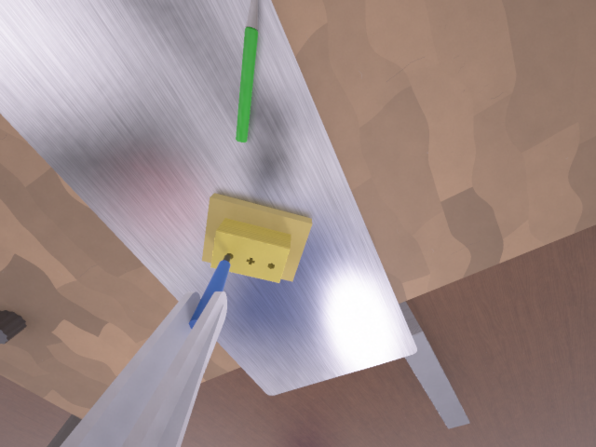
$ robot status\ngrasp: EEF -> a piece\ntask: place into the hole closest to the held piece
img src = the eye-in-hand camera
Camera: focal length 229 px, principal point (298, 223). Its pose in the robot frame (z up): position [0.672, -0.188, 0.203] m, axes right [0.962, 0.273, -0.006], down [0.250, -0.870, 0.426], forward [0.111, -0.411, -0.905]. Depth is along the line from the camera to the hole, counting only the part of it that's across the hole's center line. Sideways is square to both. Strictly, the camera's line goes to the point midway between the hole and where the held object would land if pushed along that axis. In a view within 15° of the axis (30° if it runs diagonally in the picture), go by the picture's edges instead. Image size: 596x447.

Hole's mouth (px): (229, 256)
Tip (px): (227, 257)
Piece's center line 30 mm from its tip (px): (216, 285)
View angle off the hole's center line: 37°
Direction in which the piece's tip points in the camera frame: [0.02, -0.57, 0.82]
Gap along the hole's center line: 3.3 mm
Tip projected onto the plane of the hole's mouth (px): (228, 254)
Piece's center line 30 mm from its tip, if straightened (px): (215, 280)
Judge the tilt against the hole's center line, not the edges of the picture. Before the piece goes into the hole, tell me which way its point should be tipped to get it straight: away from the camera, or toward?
Away
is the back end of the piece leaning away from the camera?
yes
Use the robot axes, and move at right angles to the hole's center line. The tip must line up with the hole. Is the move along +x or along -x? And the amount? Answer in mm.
+x, 0.8 mm
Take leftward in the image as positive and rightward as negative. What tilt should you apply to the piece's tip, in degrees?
-4°
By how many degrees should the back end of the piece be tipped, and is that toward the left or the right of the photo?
4°, toward the left.
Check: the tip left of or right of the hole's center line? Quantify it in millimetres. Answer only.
Left, 1.1 mm
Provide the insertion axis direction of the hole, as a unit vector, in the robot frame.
[0.00, 0.00, -1.00]
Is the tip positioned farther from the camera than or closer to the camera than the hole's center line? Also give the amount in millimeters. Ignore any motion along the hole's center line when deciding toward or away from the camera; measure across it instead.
Closer, 1.1 mm
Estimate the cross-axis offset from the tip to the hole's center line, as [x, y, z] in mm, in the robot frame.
[0.8, -1.3, 0.0]
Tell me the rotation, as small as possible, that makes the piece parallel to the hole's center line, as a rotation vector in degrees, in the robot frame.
[-9, -2, 0]
